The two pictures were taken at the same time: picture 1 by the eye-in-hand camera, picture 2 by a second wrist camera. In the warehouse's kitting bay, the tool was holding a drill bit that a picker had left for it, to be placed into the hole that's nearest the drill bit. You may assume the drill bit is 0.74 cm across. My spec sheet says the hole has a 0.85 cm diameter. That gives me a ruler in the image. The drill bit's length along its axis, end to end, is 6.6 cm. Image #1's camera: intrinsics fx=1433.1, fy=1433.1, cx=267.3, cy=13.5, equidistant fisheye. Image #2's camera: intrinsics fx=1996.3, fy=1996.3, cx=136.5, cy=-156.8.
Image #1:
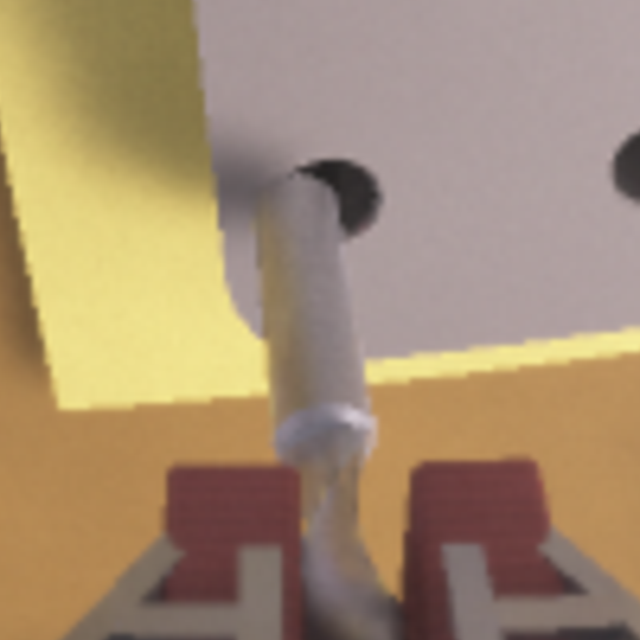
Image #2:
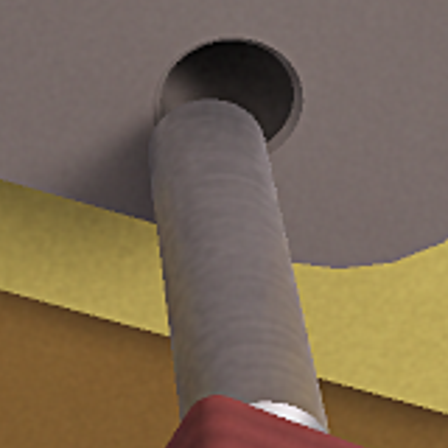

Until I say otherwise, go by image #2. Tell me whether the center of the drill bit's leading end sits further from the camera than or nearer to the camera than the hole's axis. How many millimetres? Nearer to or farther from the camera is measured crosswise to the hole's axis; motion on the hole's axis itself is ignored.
Further, 2.5 mm
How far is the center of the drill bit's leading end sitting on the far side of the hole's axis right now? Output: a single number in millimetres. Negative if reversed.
2.5
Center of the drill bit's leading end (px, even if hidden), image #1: (294, 203)
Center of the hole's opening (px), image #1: (329, 202)
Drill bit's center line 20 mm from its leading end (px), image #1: (313, 357)
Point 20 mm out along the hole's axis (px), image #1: (354, 355)
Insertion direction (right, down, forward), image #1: [-0.06, -0.48, 0.88]
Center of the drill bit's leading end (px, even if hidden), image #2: (205, 143)
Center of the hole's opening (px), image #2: (227, 103)
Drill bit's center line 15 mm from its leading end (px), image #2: (230, 289)
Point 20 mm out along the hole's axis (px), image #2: (266, 301)
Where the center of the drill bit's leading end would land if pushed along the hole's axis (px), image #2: (205, 142)
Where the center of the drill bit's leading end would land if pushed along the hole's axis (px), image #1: (293, 202)
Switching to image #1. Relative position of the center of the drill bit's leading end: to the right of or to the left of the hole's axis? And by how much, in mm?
Left, 3.1 mm
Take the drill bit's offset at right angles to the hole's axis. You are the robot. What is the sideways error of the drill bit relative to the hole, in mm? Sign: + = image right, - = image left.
-3.1 mm
